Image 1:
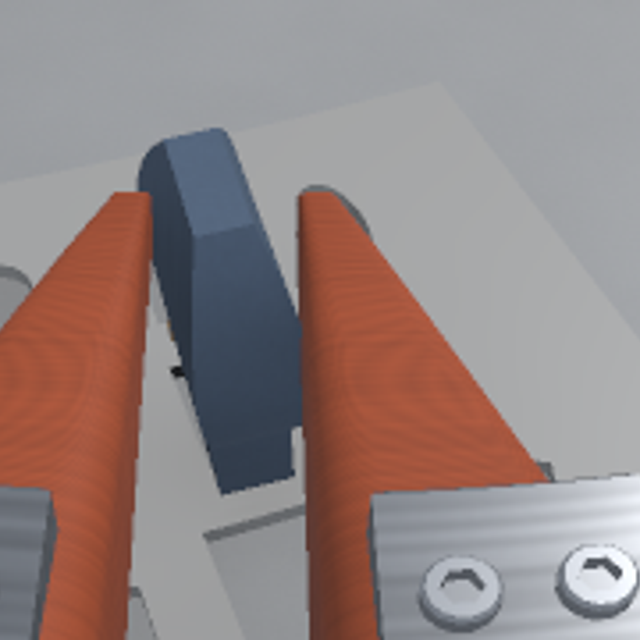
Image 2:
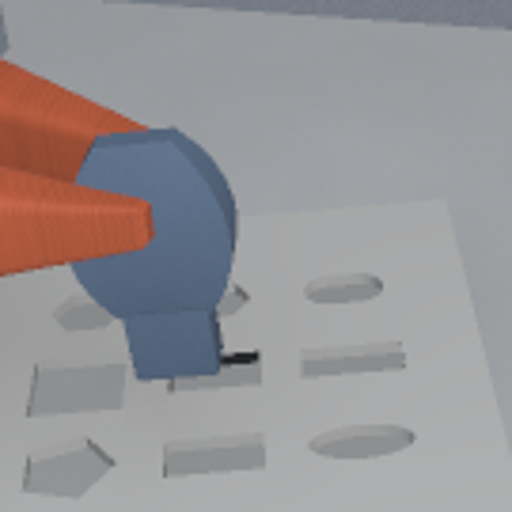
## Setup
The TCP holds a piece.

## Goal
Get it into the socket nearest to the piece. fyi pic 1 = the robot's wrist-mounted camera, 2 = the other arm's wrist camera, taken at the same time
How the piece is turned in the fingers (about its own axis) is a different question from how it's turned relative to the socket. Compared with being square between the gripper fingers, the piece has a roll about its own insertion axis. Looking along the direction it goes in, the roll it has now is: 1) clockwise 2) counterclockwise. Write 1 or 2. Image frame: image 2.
2
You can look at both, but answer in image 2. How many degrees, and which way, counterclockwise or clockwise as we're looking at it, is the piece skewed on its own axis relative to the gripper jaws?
15 degrees counterclockwise
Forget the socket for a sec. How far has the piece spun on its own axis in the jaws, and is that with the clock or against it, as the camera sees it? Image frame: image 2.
15 degrees against the clock
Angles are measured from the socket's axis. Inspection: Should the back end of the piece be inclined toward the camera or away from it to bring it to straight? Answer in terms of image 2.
The back end should be inclined 4° toward the camera.
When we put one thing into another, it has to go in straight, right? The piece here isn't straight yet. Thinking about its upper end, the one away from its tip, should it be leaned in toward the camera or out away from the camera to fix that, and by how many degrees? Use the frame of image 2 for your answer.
In toward the camera, 4 degrees.
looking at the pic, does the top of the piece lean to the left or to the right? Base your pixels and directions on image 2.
left
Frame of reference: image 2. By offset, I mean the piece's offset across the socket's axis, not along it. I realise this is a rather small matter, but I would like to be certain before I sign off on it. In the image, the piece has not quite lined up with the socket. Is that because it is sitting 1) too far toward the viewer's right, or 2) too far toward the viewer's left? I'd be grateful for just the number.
2
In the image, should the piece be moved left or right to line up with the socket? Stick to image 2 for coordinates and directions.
Right
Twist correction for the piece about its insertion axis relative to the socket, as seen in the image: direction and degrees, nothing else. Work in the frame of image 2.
counterclockwise 4°
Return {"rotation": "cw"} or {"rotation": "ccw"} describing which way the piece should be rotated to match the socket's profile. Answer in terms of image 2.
{"rotation": "ccw"}
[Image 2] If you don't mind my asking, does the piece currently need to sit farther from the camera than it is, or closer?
closer
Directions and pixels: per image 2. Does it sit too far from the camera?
Yes.
